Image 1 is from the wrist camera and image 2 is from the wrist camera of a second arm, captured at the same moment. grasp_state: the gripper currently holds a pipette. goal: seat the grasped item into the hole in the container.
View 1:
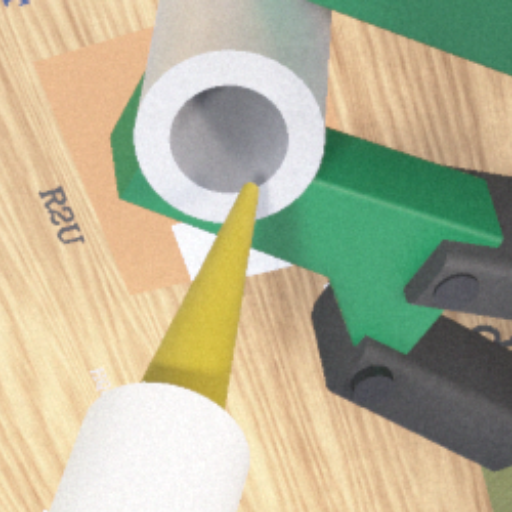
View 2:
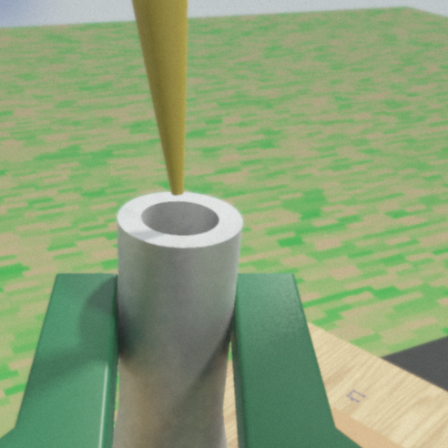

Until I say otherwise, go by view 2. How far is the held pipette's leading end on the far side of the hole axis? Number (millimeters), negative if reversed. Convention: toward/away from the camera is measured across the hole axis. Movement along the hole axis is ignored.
-3
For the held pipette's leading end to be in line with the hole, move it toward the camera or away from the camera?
Away
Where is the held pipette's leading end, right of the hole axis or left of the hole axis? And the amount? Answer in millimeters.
0 mm
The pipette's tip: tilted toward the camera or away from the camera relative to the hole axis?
Toward
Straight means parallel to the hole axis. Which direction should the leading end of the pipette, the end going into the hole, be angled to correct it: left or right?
left
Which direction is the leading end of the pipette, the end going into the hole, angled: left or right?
right
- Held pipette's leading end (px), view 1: (250, 190)
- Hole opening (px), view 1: (228, 140)
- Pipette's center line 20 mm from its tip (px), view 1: (194, 358)
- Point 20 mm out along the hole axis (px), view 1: (210, 290)
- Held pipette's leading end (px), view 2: (177, 193)
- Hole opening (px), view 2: (180, 217)
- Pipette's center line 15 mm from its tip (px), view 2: (165, 60)
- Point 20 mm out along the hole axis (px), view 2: (188, 50)
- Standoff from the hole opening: 4 mm
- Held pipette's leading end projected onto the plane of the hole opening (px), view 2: (176, 227)
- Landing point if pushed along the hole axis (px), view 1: (253, 159)
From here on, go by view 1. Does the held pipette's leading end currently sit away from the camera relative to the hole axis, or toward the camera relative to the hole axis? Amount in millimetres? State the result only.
2 mm away
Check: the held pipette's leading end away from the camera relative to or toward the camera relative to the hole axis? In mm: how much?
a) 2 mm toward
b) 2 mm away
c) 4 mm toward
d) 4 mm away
b
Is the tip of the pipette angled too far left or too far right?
Too far right
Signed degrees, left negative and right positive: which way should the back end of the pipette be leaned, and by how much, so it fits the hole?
+8.1°
